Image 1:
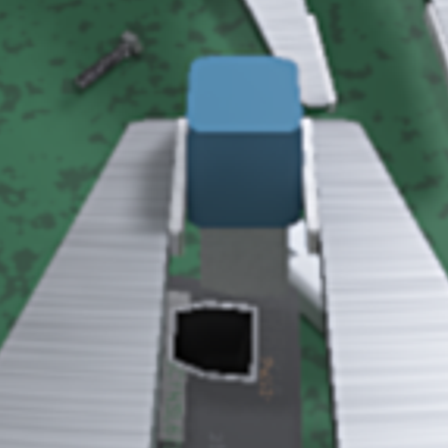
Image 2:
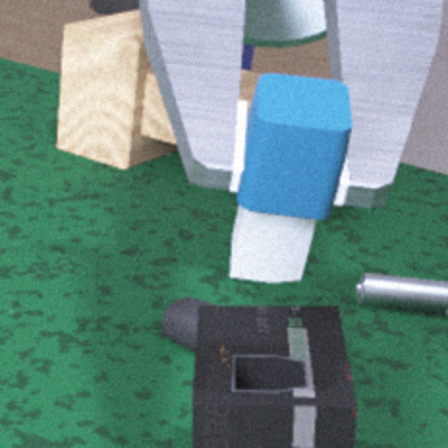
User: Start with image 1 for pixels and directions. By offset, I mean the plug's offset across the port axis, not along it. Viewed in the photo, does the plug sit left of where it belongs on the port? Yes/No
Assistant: No

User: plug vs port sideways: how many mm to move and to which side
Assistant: 2 mm, left

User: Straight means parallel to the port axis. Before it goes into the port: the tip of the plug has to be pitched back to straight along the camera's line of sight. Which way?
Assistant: Away from the lens

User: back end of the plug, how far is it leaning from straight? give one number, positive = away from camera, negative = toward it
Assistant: +9°

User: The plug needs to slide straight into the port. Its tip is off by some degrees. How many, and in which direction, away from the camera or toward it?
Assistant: 9 degrees, toward the camera.

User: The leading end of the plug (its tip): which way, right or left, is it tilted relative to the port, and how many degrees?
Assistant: Right, 11°

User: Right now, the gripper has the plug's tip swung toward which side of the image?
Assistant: Right
